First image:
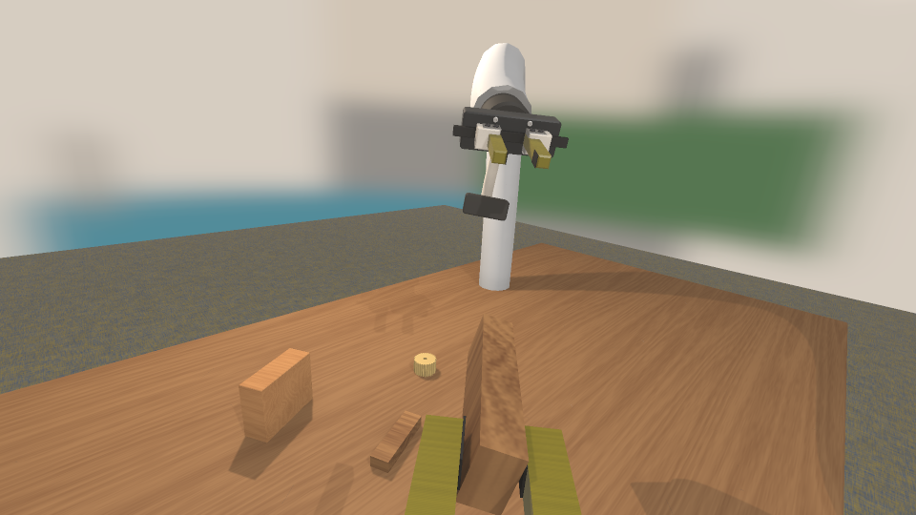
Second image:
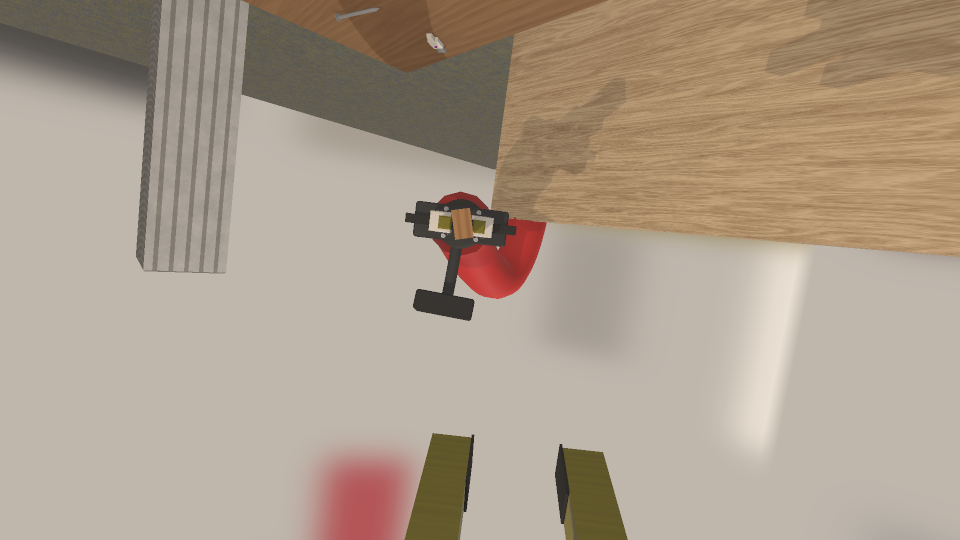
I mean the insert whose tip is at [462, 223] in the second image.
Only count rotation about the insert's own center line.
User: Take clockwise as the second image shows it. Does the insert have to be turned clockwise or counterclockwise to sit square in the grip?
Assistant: Clockwise
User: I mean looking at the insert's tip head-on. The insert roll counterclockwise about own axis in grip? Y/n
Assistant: Yes
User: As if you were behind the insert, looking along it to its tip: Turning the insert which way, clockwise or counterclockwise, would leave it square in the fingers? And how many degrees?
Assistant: 14° counterclockwise
